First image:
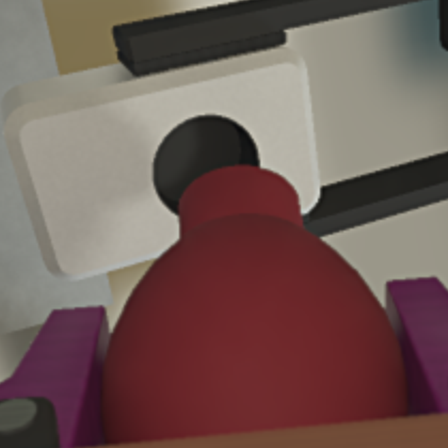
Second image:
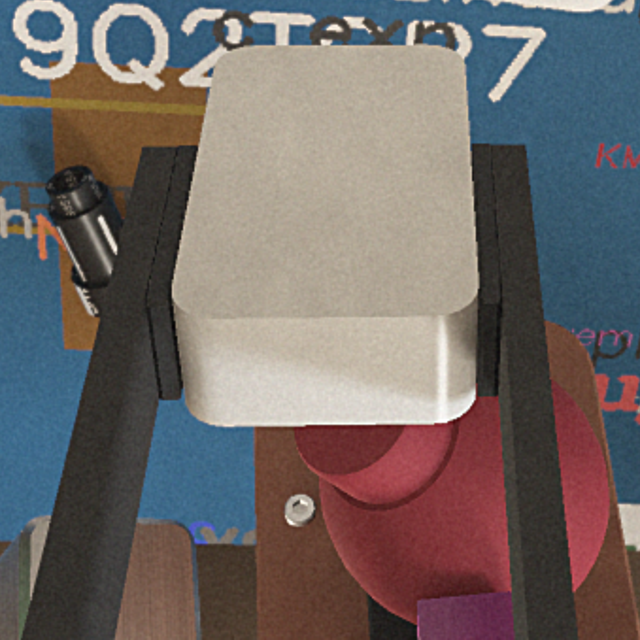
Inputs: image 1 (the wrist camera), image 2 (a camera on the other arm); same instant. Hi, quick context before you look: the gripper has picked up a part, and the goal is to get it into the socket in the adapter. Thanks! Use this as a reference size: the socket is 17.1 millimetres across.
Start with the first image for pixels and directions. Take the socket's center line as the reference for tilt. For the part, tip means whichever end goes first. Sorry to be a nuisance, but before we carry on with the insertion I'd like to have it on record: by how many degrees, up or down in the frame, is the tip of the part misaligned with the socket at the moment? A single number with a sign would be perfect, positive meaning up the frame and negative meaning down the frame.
+32°
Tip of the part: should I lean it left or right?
Left.
